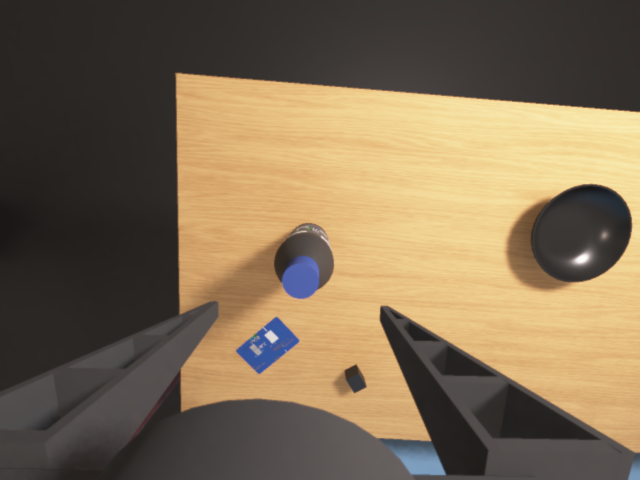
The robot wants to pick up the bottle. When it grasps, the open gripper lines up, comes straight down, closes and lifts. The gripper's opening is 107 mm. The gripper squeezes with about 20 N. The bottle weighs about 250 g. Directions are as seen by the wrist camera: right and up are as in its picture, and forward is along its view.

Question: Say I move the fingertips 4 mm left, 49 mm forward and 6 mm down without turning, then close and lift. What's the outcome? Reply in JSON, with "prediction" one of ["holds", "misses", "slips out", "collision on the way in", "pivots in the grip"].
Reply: {"prediction": "misses"}

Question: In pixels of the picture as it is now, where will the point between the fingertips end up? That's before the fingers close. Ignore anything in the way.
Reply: [299, 301]

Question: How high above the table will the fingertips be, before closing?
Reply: 148 mm

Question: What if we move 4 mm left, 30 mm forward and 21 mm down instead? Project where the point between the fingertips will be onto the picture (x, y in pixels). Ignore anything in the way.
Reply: [297, 326]

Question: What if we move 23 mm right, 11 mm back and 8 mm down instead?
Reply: [335, 329]
